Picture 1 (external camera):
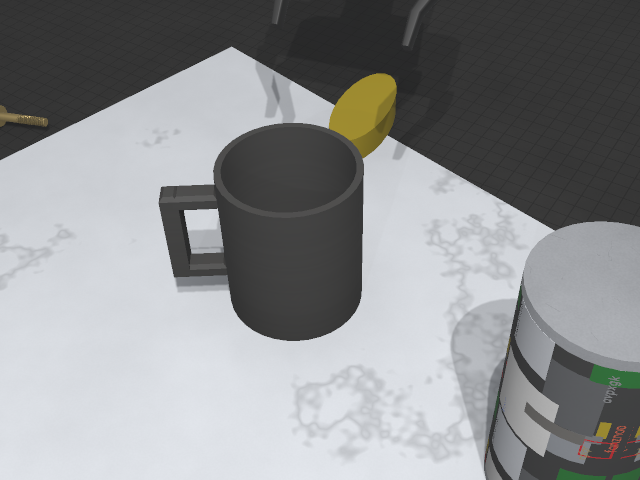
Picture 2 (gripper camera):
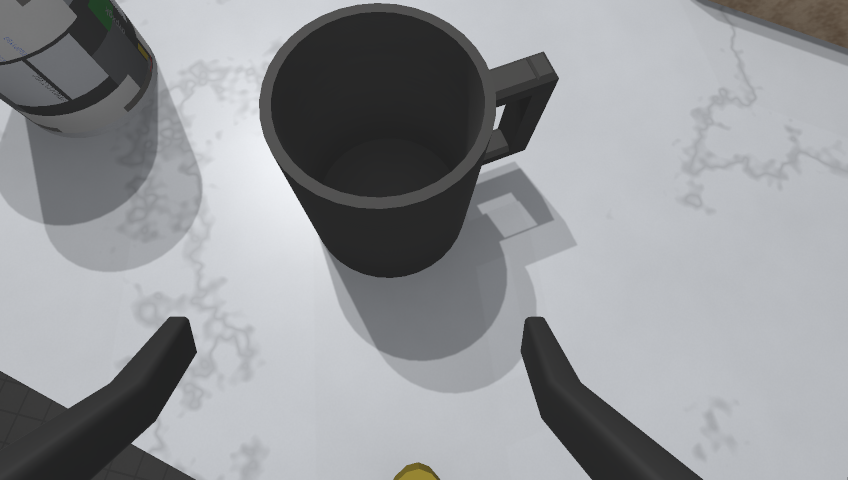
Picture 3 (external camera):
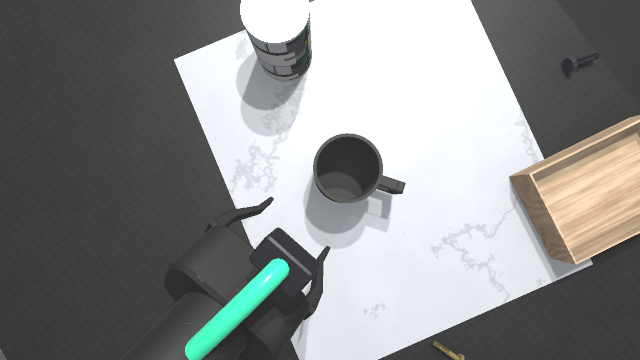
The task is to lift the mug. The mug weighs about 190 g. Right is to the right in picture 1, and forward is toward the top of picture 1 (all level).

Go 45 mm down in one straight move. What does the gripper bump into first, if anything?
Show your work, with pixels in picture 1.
Path of the gripper's tip: (340, 37) to (340, 109)
Height above the table: 114 mm to 70 mm
Nothing is in the way.
Answer: Nothing
